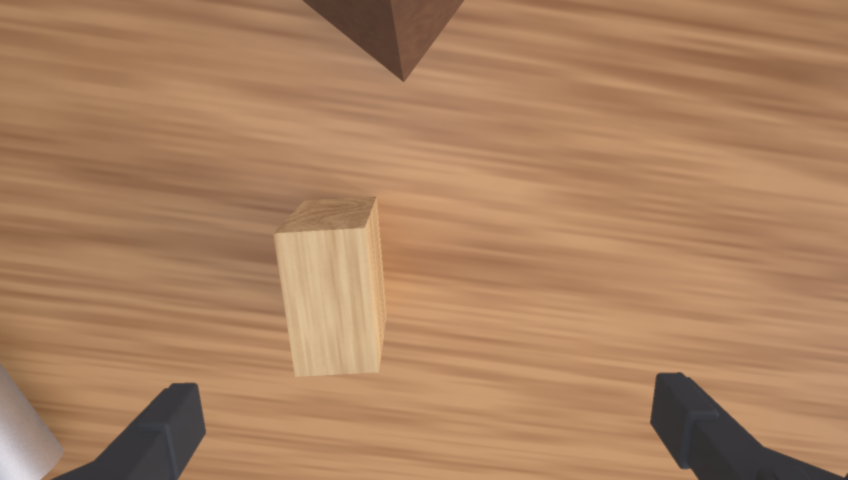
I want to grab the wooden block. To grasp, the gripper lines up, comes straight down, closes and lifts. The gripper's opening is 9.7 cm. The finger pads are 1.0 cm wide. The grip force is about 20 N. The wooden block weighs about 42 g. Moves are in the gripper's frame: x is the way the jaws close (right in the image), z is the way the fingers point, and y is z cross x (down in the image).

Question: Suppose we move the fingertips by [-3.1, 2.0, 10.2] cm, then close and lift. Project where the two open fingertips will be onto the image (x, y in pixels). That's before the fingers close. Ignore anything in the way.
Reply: [234, 300] and [467, 295]

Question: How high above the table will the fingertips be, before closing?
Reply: 0.5 cm

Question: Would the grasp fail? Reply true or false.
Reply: false

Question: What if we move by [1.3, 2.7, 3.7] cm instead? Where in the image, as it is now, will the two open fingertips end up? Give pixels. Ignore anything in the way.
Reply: [309, 410] and [633, 404]
